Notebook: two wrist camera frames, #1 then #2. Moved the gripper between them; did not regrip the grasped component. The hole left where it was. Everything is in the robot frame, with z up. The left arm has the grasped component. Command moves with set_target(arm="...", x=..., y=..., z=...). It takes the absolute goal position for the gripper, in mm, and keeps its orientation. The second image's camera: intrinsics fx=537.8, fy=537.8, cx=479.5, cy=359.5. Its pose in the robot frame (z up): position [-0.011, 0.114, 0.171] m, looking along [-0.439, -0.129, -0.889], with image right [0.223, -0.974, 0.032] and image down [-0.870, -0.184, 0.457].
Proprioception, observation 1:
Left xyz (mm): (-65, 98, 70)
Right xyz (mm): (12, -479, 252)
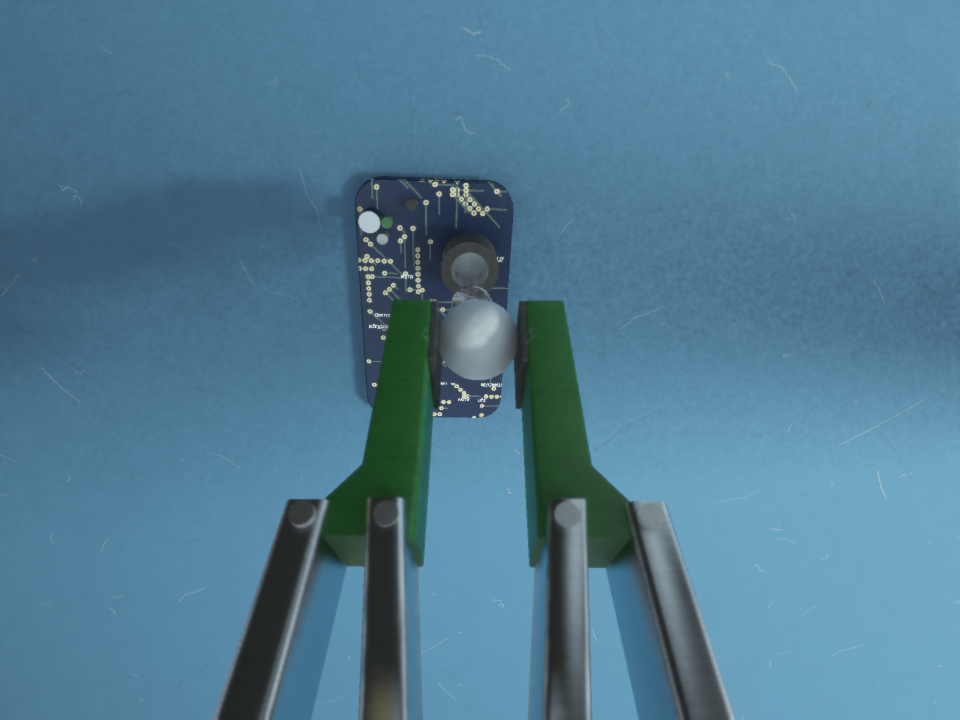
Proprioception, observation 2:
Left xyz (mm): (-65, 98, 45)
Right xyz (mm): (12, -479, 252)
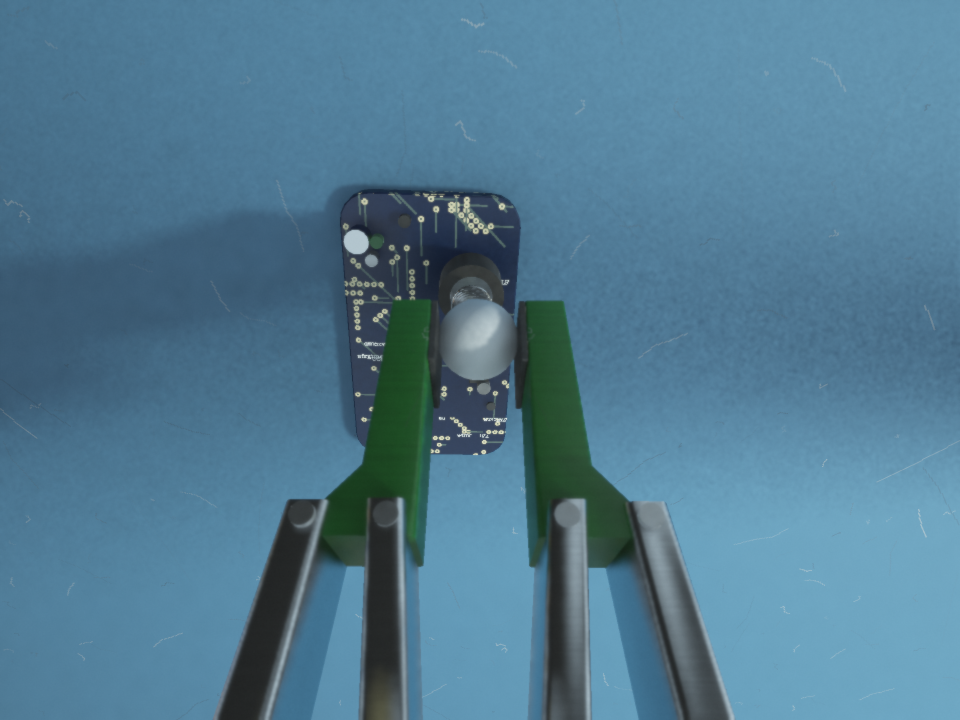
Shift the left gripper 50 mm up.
set_target(arm="left", x=-65, y=98, z=95)
